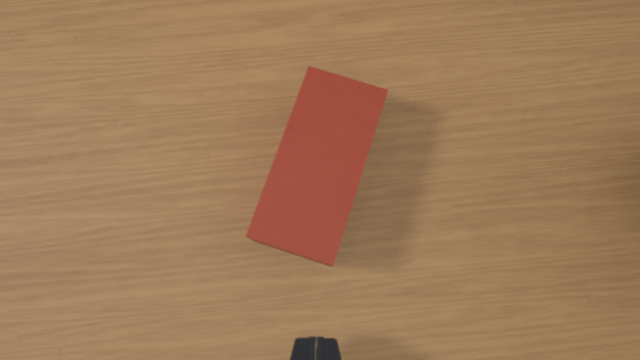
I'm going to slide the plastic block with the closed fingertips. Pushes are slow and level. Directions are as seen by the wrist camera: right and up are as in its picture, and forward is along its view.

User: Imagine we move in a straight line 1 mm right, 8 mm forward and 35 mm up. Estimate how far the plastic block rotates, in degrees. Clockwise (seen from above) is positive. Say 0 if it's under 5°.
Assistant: 0

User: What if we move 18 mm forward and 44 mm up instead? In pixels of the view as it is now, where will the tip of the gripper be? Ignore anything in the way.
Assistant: (316, 213)

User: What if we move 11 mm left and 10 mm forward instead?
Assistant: (285, 334)
